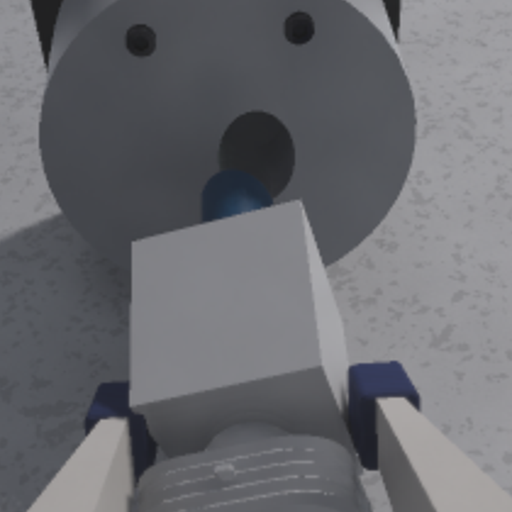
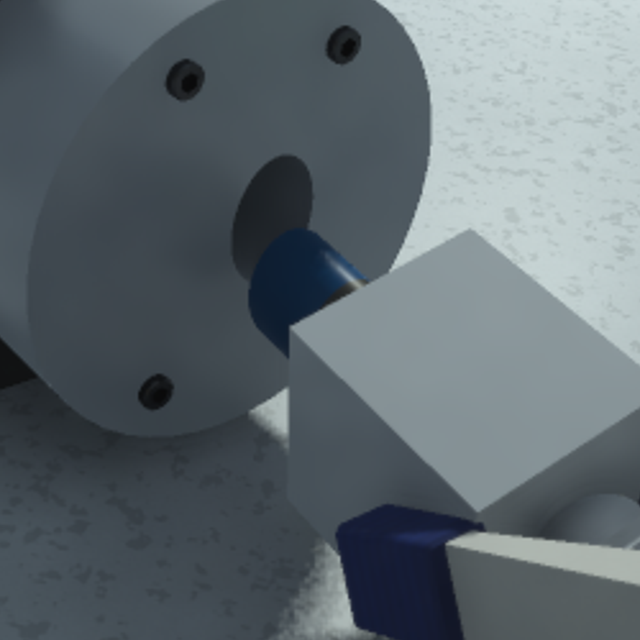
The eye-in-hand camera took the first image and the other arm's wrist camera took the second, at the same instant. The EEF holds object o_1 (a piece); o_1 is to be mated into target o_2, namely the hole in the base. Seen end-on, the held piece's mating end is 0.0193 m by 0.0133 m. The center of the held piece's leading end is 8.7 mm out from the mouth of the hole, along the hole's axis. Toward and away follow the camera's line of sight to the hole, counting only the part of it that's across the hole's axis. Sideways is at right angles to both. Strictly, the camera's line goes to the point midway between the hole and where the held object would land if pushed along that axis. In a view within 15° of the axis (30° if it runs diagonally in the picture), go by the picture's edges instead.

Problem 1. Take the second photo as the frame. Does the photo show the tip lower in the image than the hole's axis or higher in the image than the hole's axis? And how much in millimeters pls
lower, 6 mm

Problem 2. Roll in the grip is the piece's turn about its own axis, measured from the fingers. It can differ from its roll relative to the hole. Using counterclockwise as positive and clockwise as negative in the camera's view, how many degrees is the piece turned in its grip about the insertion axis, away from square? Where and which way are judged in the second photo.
+14°

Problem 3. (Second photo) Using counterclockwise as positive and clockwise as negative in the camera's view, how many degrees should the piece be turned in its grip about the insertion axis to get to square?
-14°

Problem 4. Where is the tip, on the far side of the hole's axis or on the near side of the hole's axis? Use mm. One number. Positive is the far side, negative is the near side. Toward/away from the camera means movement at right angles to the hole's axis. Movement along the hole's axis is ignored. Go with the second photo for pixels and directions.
-1

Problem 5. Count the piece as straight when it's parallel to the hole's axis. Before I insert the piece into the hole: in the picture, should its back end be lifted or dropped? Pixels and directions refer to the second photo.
Lifted

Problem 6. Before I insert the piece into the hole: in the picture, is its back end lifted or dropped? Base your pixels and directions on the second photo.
Dropped

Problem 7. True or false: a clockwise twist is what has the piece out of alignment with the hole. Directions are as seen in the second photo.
False

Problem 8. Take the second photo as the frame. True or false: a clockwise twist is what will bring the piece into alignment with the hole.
True

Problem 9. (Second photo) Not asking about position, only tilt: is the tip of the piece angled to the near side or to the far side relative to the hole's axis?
near side

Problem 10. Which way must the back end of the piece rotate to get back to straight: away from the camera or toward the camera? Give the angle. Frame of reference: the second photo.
Toward the camera, 5°
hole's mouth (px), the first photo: [256, 159]
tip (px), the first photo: [238, 205]
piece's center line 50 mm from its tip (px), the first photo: [255, 434]
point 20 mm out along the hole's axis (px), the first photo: [263, 225]
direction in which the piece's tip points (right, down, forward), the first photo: [-0.06, -0.83, 0.56]
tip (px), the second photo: [285, 279]
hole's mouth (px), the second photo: [272, 220]
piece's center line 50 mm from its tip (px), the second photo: [547, 530]
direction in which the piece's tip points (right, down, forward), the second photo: [-0.55, -0.52, 0.65]
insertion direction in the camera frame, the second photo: [-0.57, -0.41, 0.71]
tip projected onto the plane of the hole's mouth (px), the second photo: [246, 250]
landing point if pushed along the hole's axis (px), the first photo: [235, 177]

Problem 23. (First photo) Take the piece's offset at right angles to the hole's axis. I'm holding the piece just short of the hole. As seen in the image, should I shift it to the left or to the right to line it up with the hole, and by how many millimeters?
To the right, 4 mm

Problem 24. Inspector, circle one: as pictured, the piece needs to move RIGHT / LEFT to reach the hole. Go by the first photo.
Right
